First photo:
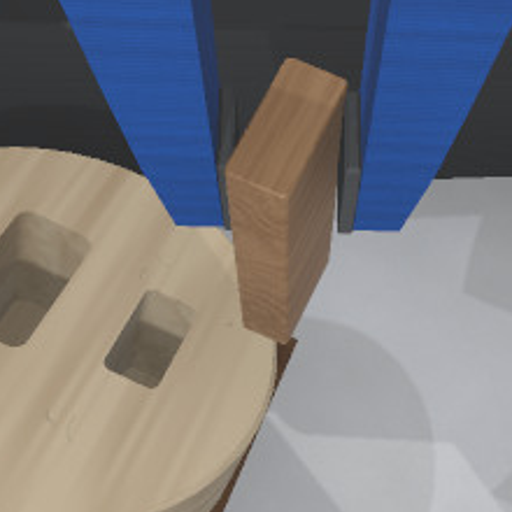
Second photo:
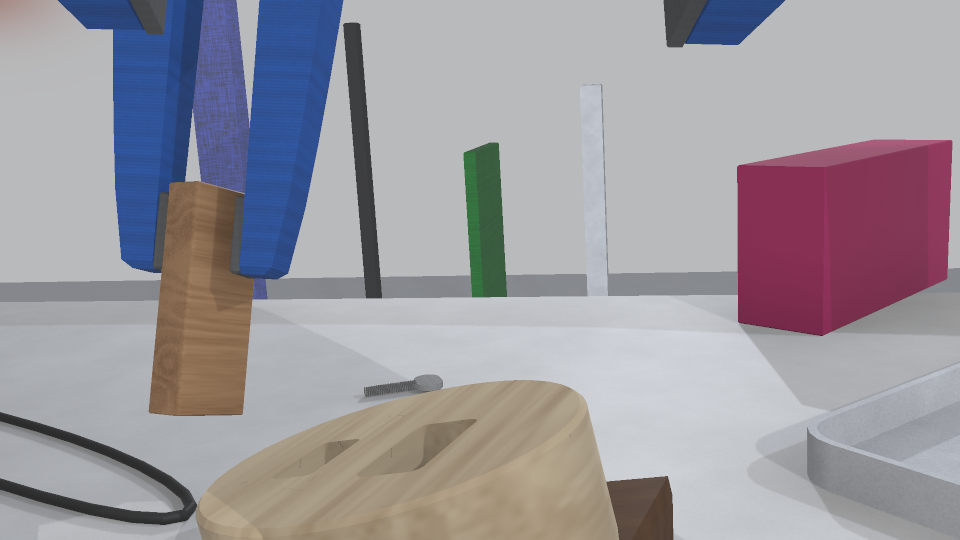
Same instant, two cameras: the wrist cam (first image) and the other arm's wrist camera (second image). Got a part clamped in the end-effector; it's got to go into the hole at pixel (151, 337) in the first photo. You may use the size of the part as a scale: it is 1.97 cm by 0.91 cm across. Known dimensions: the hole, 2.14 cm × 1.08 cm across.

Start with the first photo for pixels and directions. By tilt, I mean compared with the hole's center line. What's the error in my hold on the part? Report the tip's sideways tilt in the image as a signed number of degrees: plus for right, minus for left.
12°
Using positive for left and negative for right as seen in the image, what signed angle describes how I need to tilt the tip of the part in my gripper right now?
12°
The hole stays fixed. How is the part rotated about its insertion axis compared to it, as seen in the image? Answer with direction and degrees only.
clockwise 4 degrees
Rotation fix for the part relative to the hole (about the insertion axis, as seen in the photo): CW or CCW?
CCW
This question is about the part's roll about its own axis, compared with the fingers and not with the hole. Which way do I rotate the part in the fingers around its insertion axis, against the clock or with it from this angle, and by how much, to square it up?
Against the clock, 24°
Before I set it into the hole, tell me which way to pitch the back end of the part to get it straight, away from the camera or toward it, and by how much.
Away from the camera by 18°
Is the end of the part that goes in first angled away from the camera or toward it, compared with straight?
away
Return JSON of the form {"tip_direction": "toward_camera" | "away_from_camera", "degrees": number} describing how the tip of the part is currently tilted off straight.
{"tip_direction": "away_from_camera", "degrees": 18}
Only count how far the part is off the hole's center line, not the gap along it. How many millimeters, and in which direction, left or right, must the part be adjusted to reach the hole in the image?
20.1 mm, left
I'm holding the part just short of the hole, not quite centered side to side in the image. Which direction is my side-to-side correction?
Leftward.
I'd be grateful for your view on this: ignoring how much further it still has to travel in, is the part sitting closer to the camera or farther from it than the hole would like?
farther
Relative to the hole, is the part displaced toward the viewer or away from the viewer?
Away from the viewer
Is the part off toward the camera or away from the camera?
away from the camera
